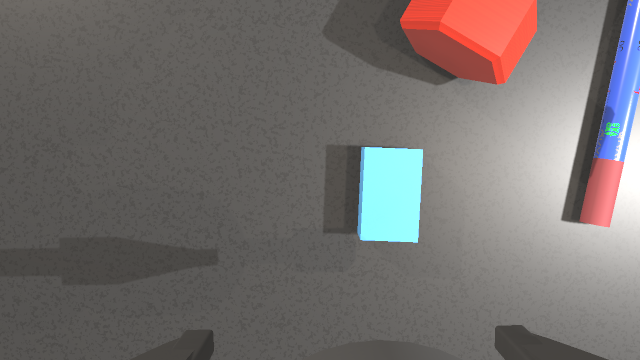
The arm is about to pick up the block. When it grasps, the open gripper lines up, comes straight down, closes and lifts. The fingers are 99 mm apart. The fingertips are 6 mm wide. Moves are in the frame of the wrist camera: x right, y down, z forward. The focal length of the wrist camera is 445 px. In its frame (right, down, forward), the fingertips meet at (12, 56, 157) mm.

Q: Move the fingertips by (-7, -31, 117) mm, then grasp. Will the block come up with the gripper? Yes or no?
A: No

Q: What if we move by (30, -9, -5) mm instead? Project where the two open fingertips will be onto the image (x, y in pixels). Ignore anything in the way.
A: (298, 320) and (587, 316)

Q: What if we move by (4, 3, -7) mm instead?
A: (221, 356) and (515, 352)
